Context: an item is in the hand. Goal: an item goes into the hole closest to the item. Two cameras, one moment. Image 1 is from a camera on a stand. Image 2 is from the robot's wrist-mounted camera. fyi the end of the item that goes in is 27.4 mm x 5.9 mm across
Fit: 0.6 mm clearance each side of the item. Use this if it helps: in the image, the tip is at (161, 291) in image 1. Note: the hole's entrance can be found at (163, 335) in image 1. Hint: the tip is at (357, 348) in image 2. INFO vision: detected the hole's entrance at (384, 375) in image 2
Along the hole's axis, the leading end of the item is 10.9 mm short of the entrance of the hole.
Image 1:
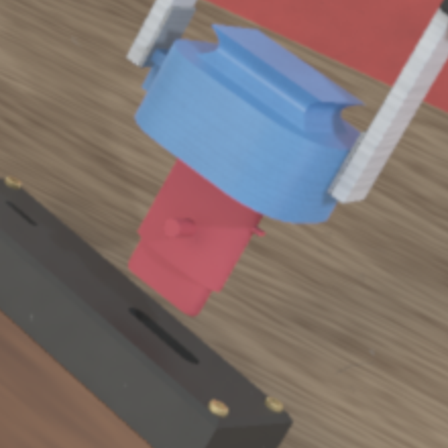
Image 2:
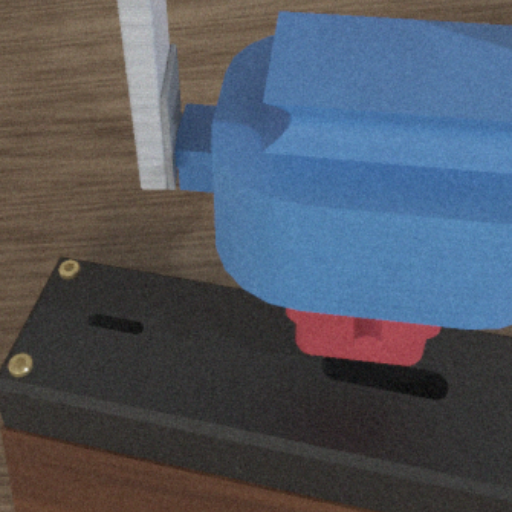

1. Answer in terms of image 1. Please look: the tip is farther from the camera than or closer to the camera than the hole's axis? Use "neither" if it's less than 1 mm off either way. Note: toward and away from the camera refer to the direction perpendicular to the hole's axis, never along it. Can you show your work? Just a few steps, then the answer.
Image 1: tip at (161, 291), hole at (163, 335)
Image 2: tip at (357, 348), hole at (384, 375)
Let g be the gap along the axis, d the offset away from image 1's camera, and s the offset to the right in image 1
s ≈ -6.8 mm
In image 1 it looks 10.9 mm out along the axis: 0.94 g + 0.34 d = 10.9
In image 2 it looks -6.7 mm across the axis (right is positive): -0.61 d + 0.79 s = -6.7
Solving: g = 10.8 mm, d = 2.2 mm
So: farther
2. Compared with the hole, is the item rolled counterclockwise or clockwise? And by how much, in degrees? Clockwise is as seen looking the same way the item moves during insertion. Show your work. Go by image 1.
Across its tip, its midline runs from (130, 266) to (193, 316)
Matched to the hole, that would run from (132, 266) to (191, 316)
So it's rolled about 5° counterclockwise
So: 5° counterclockwise
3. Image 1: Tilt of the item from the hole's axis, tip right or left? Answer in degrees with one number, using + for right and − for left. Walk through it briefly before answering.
Tip at (161, 291)
50 mm back along its center line: (244, 143)
If it were straight, that would be at (244, 143)
The difference has a component of 0.0 px right
At about 3.57 px/mm, that's 0.0 / 3.57 = 0.0 mm
Its tail end leans asin(0.0 / 50) = 0° that way
So: 0
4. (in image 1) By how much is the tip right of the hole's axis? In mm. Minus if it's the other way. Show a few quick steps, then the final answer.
Tip at (161, 291), hole at (163, 335)
Gap along the axis ≈ 10.9 mm
Pushed straight in, it lands at (144, 321)
Its miss has a component of 23.5 px left
Scale that way ≈ 3.45 px/mm
Offset = 23.5 / 3.45 = 6.8 mm
So: -6.8
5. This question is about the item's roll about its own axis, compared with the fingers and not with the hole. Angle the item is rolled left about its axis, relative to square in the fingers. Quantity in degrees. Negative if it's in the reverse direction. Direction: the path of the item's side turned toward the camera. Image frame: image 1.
7
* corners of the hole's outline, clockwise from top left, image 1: (124, 307), (138, 307), (203, 363), (189, 363)
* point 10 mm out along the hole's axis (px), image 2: (389, 350)
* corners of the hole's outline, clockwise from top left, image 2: (324, 350), (447, 373), (447, 402), (320, 377)
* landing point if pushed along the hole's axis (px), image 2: (353, 376)
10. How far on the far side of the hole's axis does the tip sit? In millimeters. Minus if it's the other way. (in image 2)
-2.3
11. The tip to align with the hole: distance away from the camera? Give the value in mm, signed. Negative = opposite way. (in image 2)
2.3
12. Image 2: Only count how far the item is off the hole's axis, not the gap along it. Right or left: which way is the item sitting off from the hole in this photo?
left
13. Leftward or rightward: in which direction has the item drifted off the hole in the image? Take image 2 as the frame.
Leftward
